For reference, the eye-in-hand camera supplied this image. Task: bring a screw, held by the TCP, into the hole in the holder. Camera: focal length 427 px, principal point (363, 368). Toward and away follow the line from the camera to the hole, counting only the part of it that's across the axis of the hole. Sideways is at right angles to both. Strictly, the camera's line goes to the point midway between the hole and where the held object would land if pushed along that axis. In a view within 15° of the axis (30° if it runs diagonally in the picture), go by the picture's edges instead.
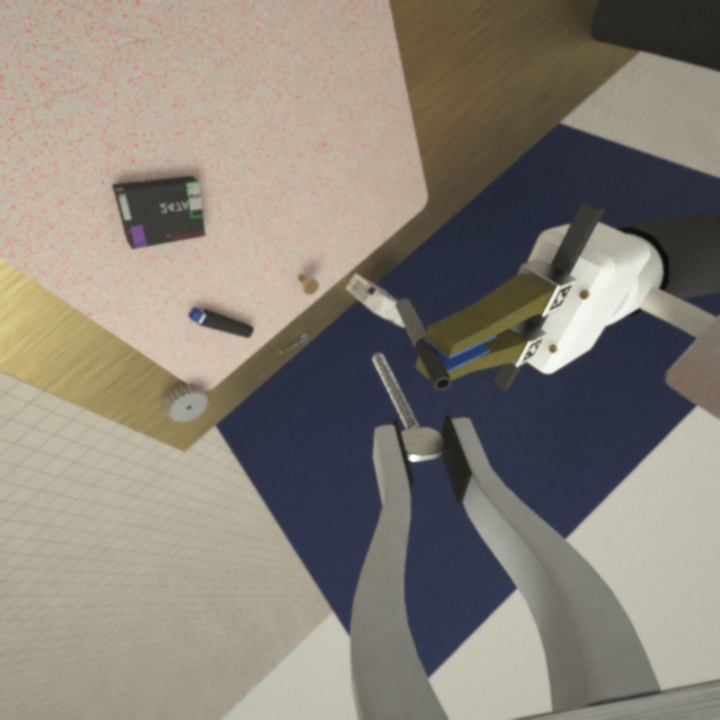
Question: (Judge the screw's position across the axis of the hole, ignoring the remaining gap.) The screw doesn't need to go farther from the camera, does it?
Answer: Yes, it does.
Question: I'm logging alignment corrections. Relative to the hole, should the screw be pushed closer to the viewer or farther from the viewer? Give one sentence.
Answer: It should be pushed farther from the viewer.
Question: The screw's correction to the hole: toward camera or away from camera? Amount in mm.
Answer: Away from camera, 28.3 mm.
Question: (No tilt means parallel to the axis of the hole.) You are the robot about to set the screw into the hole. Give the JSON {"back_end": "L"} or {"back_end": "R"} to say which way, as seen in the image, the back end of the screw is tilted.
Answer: {"back_end": "R"}
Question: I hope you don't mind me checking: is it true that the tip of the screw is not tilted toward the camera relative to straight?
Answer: No
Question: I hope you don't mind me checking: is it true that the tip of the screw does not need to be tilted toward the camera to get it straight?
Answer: Yes
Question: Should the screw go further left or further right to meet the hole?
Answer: right
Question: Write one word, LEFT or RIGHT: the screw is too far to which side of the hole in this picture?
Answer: LEFT
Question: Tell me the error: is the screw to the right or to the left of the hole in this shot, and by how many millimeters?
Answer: To the left, 17.7 millimeters
